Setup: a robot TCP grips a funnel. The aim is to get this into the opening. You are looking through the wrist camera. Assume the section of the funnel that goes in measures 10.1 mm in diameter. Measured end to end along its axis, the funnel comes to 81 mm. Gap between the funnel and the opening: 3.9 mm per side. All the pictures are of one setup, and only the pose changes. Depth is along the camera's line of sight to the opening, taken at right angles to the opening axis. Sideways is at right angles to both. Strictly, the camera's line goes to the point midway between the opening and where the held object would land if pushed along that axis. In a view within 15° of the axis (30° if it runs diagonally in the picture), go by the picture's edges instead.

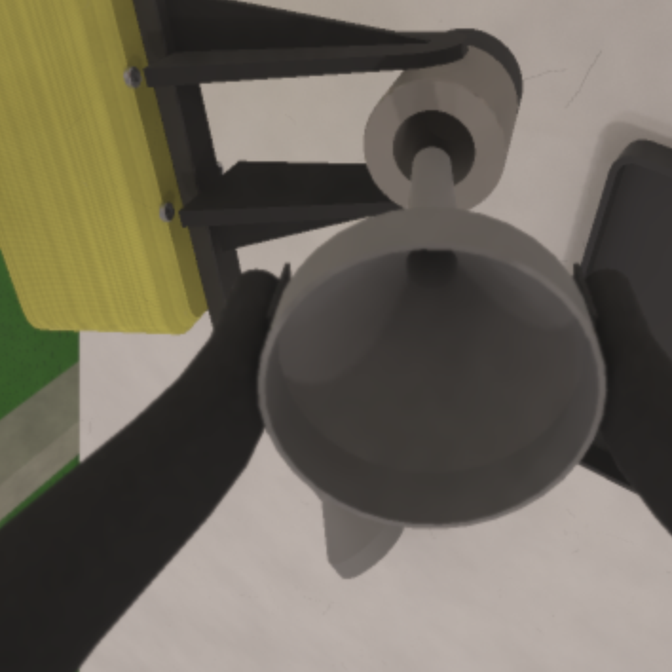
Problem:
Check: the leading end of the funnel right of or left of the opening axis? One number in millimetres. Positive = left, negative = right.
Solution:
-1.0
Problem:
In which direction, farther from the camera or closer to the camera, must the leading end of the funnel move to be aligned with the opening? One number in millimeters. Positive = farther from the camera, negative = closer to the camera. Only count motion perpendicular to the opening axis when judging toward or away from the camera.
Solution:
-1.9
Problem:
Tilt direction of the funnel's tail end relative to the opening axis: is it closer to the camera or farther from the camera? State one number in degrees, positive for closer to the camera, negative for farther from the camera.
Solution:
4
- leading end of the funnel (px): x=431, y=165
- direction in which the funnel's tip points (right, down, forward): [0.00, -0.43, 0.90]

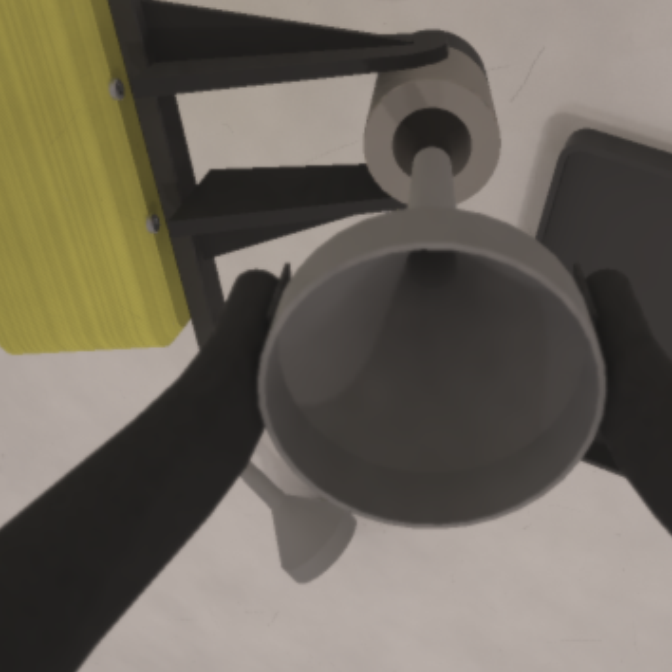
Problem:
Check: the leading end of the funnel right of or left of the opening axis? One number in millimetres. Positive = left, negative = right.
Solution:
0.0
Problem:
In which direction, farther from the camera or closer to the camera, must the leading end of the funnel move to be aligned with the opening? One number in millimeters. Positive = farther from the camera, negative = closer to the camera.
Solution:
0.0
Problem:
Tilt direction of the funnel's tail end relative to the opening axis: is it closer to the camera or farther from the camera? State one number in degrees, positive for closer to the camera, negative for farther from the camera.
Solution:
0
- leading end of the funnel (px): x=431, y=165
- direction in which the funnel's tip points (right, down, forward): [0.00, -0.43, 0.90]

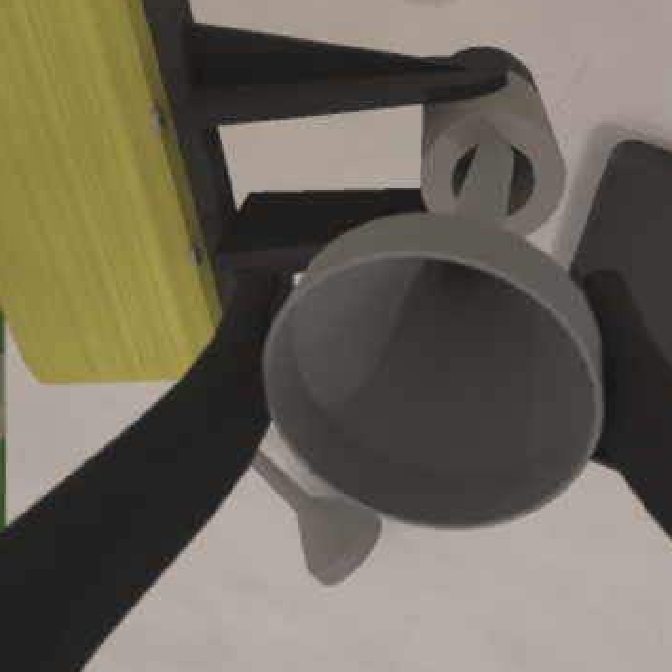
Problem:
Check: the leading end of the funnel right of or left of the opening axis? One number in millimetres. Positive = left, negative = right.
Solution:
-1.1
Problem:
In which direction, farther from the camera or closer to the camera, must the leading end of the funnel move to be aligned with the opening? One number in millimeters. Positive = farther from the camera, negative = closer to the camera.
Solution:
5.6
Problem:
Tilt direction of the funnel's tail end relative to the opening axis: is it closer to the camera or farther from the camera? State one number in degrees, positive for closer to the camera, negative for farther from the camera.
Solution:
2
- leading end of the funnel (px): x=494, y=158
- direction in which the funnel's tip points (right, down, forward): [0.17, -0.46, 0.87]

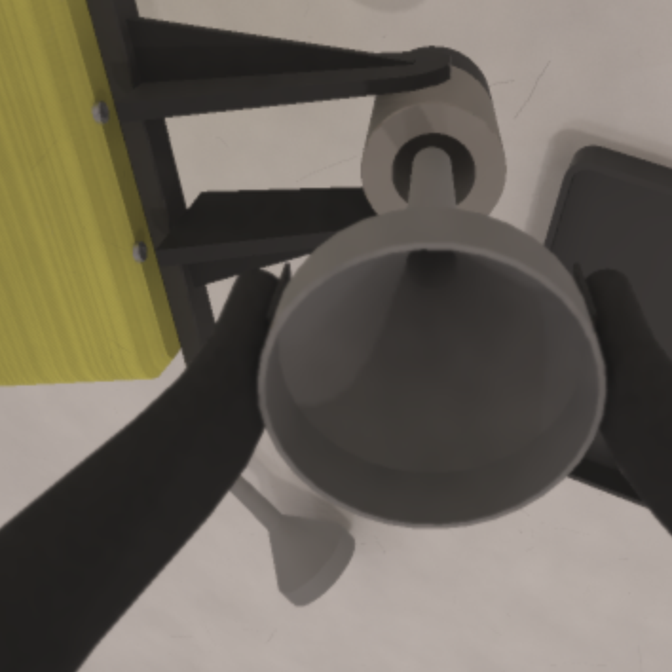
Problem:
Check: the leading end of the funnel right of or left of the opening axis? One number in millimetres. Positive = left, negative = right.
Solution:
0.3
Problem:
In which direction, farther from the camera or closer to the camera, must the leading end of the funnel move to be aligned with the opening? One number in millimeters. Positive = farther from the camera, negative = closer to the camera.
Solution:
1.8
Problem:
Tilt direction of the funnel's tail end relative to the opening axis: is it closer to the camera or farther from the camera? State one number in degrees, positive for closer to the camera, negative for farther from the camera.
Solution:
0
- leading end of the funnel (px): x=431, y=165
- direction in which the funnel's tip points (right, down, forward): [0.00, -0.43, 0.90]

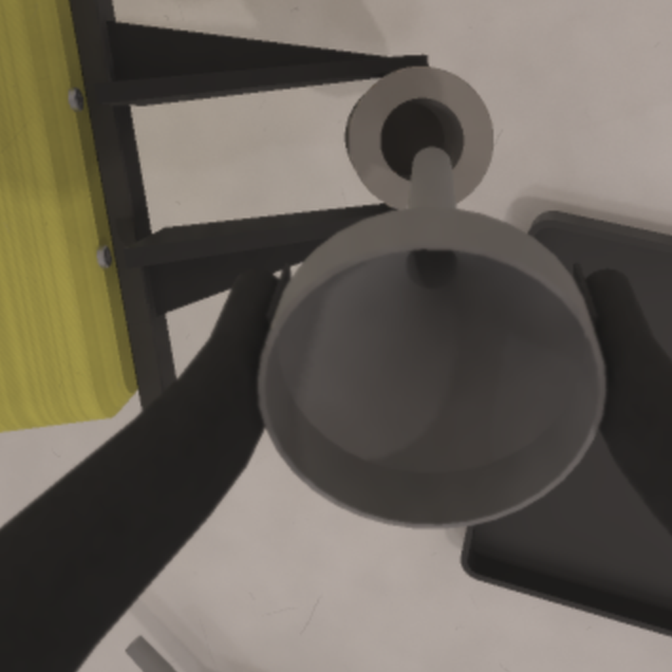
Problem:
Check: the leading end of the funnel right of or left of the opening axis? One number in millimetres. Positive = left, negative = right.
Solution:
-1.9
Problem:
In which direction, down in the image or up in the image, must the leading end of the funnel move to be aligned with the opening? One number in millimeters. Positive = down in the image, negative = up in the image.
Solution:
-5.1
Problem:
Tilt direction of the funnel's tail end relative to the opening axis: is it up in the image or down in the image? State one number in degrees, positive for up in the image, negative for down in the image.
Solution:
-18
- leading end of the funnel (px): x=431, y=165
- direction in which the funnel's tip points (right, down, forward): [0.00, -0.43, 0.90]

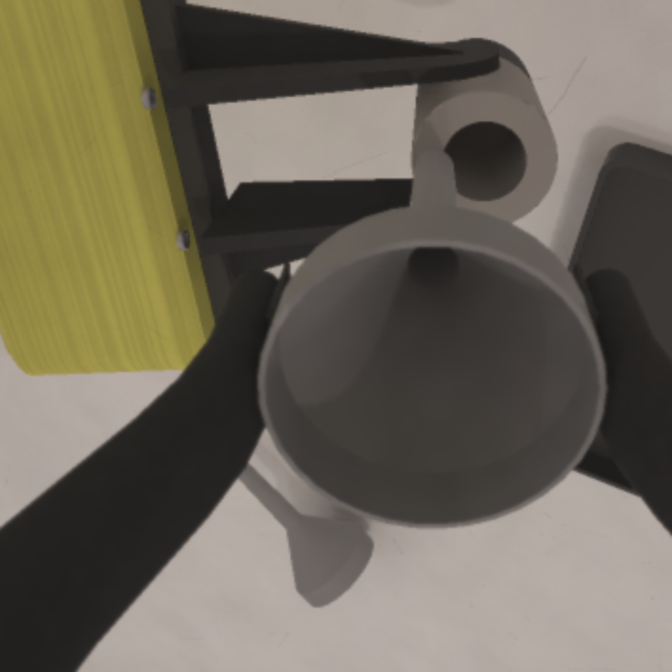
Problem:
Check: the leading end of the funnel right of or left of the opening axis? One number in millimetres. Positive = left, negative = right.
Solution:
10.5
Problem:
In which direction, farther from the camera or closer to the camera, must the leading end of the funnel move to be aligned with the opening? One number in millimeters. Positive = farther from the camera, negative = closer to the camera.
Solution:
-0.4
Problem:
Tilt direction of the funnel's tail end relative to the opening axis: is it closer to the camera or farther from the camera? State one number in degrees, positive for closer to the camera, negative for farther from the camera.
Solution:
0
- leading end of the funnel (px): x=434, y=167
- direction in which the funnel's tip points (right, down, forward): [0.01, -0.42, 0.91]

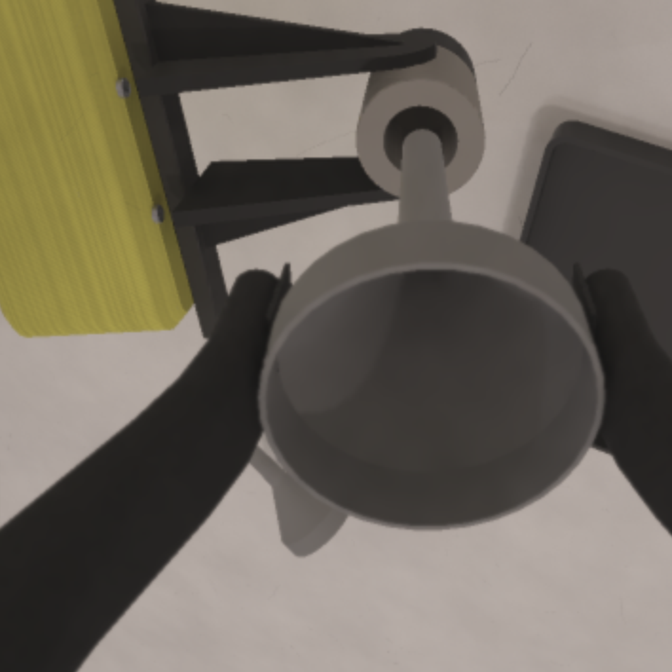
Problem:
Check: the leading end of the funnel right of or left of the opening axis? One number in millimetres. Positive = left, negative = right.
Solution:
-0.4
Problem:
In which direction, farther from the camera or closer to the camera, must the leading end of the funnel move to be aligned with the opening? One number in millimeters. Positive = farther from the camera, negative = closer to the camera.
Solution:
7.5
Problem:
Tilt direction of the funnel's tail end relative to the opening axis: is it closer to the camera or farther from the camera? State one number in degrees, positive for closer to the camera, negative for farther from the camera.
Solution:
-3
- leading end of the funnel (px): x=422, y=147
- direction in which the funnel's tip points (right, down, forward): [-0.03, -0.50, 0.87]

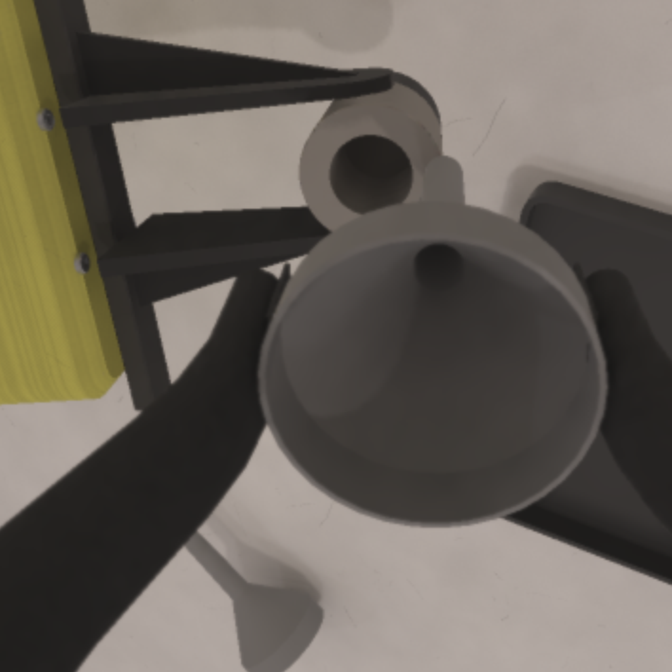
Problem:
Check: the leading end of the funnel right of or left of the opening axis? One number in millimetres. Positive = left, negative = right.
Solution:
-15.4
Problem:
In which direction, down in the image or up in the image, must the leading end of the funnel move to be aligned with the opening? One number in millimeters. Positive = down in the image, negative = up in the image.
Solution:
0.7
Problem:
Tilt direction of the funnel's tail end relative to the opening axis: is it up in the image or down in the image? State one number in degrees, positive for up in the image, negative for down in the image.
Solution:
-5
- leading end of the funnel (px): x=443, y=174
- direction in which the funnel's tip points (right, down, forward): [0.03, -0.40, 0.91]
